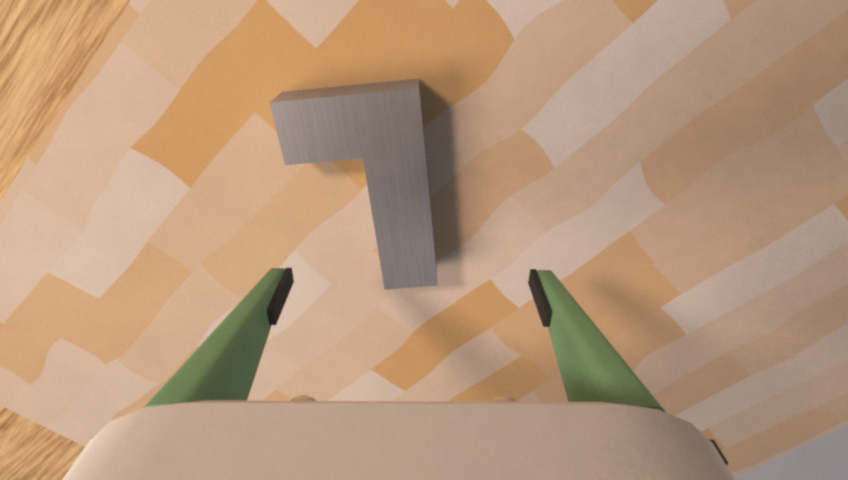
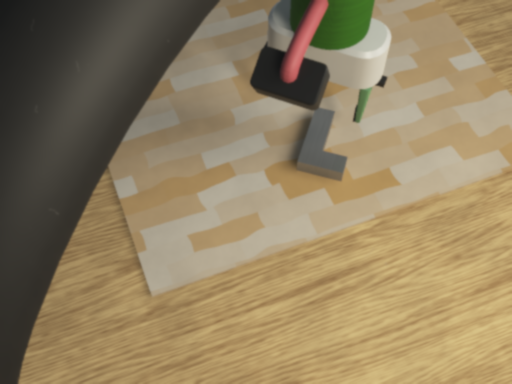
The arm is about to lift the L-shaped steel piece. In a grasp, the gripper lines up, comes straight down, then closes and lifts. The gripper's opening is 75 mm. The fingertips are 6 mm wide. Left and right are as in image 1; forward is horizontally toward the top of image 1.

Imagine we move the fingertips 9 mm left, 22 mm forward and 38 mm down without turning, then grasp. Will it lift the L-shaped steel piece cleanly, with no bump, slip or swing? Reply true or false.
true

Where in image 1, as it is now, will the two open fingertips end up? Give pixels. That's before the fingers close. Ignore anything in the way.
[283, 165] and [489, 166]
